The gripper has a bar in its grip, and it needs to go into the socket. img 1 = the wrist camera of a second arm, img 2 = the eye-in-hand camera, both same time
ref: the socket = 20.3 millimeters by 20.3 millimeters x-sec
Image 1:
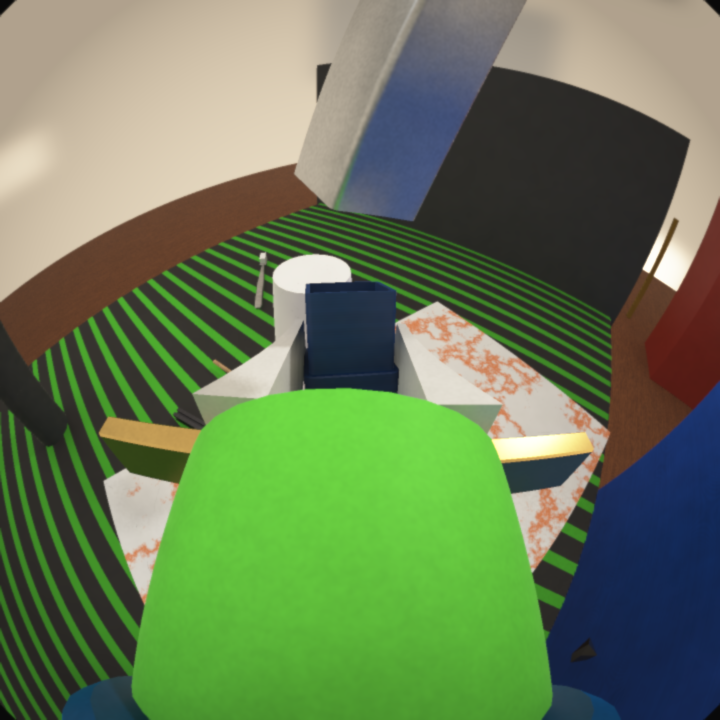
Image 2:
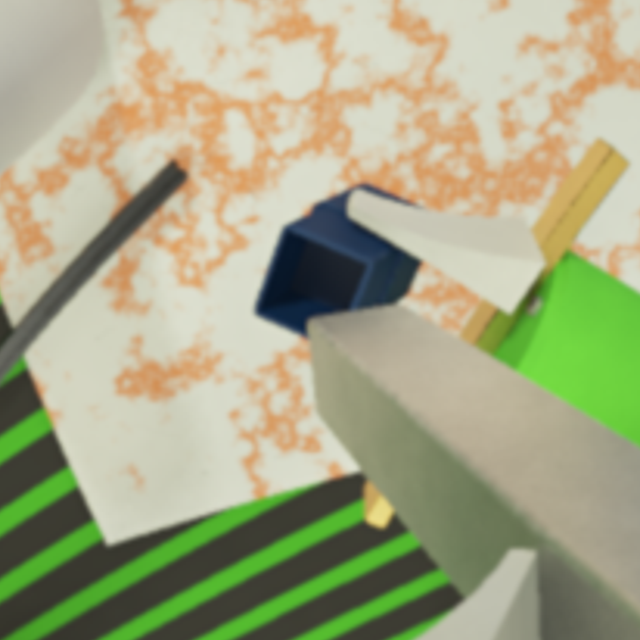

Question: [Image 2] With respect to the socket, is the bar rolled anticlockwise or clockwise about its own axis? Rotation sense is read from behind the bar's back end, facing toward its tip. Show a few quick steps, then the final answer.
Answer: Across its tip, its midline runs from (311, 369) to (408, 352)
Matched to the socket, that would run from (314, 346) to (405, 374)
So it's rolled about 26° anticlockwise
Final answer: anticlockwise
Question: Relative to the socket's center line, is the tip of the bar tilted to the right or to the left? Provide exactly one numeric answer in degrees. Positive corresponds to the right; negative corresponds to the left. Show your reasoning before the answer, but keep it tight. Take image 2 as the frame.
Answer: Tip at (360, 360)
50 mm back along its center line: (442, 431)
If it were straight, that would be at (263, 464)
The difference has a component of 164.2 px to the right
At about 6.14 px/mm, that's 164.2 / 6.14 = 26.7 mm
Its back end leans asin(26.7 / 50) = 32° that way, so its tip points to the left
Final answer: -32
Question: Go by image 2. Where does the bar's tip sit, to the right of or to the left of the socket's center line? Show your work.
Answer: Tip at (360, 360), socket at (310, 288)
Gap along the axis ≈ 22.1 mm
Pushed straight in, it lands at (391, 329)
Its miss has a component of 74.4 px to the right
Scale that way ≈ 4.31 px/mm
Offset = 74.4 / 4.31 = 17.3 mm
Final answer: right
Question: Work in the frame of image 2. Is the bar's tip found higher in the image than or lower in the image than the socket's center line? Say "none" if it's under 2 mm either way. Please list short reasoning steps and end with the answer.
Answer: Tip at (360, 360), socket at (310, 288)
Gap along the axis ≈ 22.1 mm
Pushed straight in, it lands at (391, 329)
Its miss has a component of 49.2 px toward the bottom of the picture
Scale that way ≈ 4.45 px/mm
Offset = 49.2 / 4.45 = 11.1 mm
Final answer: lower
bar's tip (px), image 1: (353, 194)
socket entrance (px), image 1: (346, 286)
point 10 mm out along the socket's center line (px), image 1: (346, 250)
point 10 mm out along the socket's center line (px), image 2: (294, 300)
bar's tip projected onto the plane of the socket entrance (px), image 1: (353, 298)
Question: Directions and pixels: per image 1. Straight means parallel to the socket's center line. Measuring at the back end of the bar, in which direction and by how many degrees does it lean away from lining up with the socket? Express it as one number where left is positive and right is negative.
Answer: -19°
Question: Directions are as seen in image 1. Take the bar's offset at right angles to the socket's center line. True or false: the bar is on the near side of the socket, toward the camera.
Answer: True
